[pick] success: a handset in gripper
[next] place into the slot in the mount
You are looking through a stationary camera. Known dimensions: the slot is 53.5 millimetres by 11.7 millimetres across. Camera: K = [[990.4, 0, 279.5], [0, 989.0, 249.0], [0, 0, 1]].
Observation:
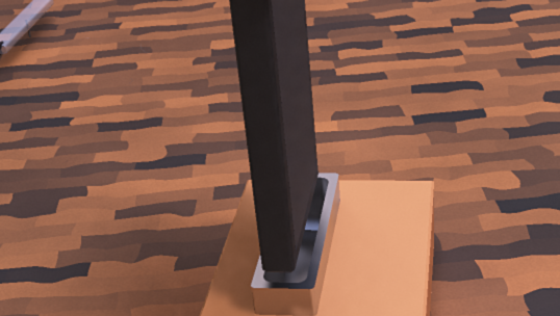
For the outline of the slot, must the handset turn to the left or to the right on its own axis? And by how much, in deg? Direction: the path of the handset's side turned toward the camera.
0°
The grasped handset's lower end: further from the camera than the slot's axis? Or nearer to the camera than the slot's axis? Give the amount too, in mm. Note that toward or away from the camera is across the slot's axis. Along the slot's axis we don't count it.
1.5 mm nearer
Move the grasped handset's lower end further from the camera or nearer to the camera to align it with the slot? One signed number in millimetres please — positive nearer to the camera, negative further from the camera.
-1.5
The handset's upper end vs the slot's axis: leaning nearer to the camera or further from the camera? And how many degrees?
0°
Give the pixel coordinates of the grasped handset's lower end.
[292, 222]
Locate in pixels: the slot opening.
[298, 225]
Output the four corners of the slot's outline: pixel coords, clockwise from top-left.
[291, 177], [329, 177], [305, 283], [261, 282]
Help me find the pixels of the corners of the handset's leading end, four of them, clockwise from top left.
[294, 178], [314, 178], [290, 273], [267, 272]
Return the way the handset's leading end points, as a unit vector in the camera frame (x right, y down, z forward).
[0.09, 0.82, 0.57]
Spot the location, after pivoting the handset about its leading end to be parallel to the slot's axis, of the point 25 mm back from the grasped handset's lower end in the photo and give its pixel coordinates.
[284, 144]
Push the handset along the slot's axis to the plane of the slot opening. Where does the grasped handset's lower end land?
[293, 229]
